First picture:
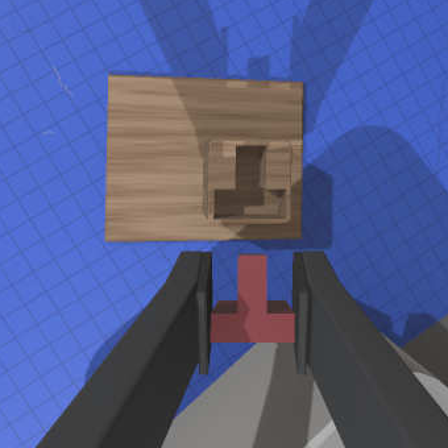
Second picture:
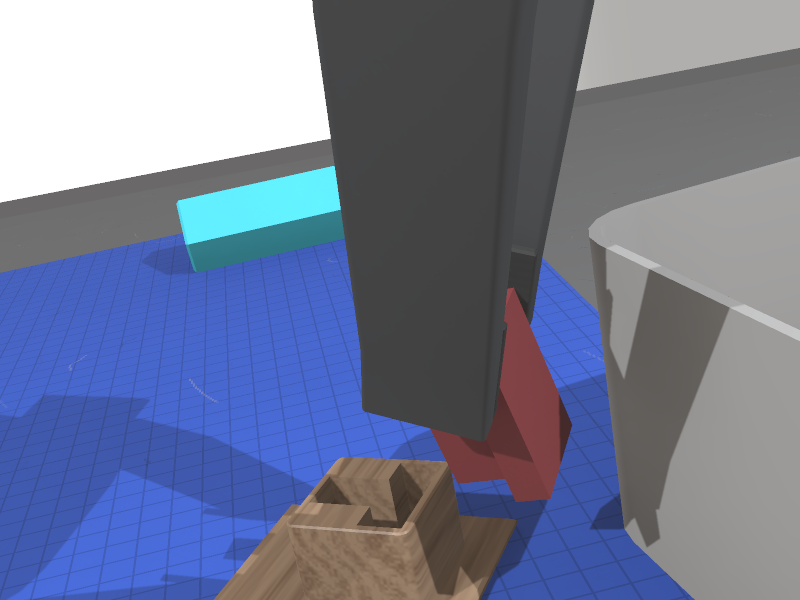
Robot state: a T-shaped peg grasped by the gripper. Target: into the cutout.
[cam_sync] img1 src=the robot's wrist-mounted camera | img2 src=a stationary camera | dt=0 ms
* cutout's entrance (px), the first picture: [250, 182]
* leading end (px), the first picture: [252, 288]
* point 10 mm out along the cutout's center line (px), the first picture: [256, 184]
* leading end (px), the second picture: [511, 465]
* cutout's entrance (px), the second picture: [370, 492]
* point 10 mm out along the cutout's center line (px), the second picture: [361, 452]
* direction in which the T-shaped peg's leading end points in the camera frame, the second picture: [0.40, 0.82, 0.42]
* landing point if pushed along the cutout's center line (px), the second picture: [517, 502]
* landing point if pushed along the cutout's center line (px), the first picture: [247, 281]
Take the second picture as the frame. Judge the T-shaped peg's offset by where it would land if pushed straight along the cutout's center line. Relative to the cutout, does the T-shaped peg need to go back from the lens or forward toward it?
Back from the lens, 15 mm.
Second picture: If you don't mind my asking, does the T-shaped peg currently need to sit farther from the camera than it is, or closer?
farther
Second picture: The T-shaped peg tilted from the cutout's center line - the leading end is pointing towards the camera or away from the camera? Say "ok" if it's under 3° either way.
away
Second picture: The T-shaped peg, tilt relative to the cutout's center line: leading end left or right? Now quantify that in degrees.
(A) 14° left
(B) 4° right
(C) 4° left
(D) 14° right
D
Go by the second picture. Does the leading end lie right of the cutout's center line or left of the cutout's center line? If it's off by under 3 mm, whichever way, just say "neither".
right
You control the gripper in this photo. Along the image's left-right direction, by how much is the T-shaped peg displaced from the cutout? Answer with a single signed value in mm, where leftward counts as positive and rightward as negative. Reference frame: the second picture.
-30 mm
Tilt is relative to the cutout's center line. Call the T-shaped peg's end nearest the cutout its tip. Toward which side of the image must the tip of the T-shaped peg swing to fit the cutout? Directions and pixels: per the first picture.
Left
